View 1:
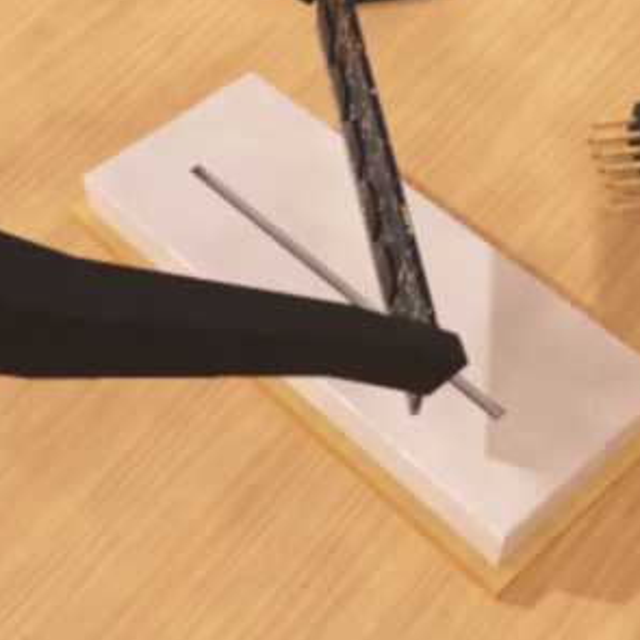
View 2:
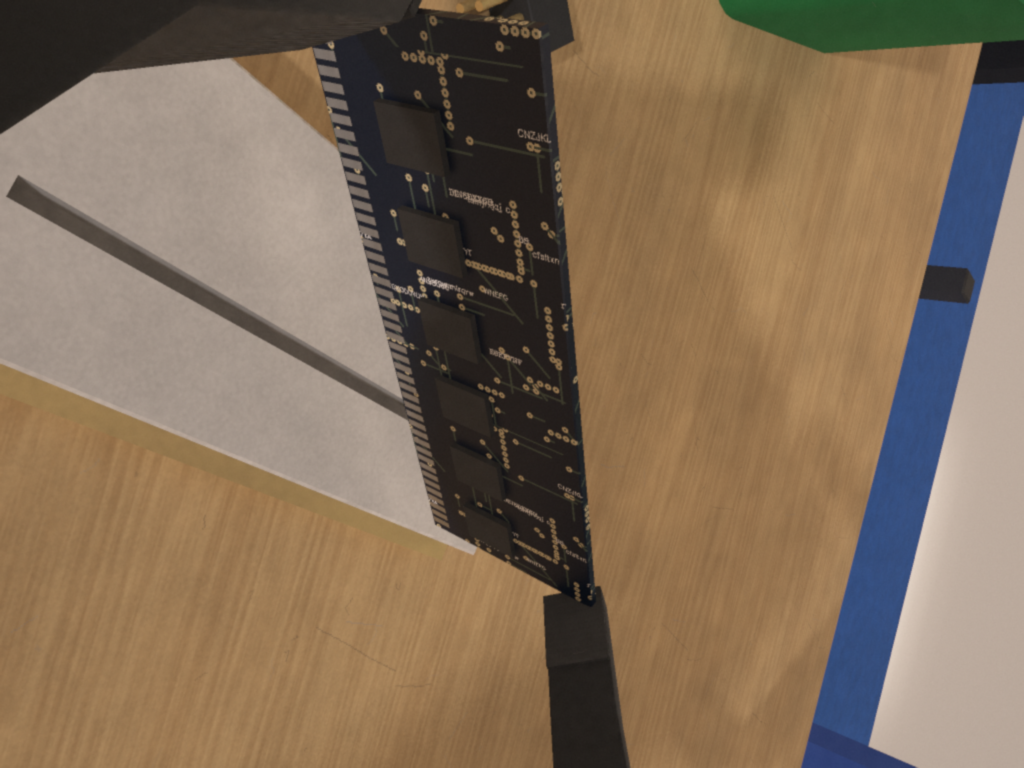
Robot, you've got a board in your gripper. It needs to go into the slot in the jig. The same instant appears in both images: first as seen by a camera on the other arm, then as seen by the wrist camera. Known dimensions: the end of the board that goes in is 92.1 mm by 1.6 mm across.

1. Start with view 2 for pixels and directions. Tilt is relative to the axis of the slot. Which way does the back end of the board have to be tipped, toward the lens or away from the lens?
Toward the lens
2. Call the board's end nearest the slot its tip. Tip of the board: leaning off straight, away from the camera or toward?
Toward
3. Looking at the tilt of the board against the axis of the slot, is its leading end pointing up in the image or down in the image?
up
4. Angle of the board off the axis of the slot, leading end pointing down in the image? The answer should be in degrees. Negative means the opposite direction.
-7.7
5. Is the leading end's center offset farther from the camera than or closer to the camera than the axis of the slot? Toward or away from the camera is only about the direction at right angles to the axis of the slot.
farther
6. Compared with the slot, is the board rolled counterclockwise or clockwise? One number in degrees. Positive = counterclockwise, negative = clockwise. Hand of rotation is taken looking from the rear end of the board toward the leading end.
-32.2
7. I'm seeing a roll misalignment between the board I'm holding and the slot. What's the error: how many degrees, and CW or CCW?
32.2° CW
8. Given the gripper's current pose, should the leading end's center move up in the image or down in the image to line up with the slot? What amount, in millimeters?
7.2 mm down
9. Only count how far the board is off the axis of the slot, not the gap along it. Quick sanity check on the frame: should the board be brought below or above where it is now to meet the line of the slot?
Below
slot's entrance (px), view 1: [335, 282]
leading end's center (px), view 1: [363, 208]
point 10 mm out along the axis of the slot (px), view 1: [336, 251]
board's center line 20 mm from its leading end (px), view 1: [370, 149]
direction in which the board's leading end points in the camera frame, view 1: [-0.03, 0.39, 0.92]
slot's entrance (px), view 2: [294, 346]
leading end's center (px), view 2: [385, 318]
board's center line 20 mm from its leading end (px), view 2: [489, 359]
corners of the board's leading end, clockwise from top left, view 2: [303, 19], [313, 15], [437, 510], [432, 515]
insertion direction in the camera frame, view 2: [-0.76, -0.17, 0.63]
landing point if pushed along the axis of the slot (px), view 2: [314, 305]
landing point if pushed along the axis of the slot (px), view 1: [361, 263]
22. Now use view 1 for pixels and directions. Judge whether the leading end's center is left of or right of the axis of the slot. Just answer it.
right
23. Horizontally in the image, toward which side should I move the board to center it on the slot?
The left.
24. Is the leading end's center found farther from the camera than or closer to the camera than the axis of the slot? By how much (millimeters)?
5.3 mm farther
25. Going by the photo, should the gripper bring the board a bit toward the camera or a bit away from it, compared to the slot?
A bit toward the camera, 5.3 mm.
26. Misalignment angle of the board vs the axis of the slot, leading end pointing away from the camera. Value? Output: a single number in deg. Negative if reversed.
10.1
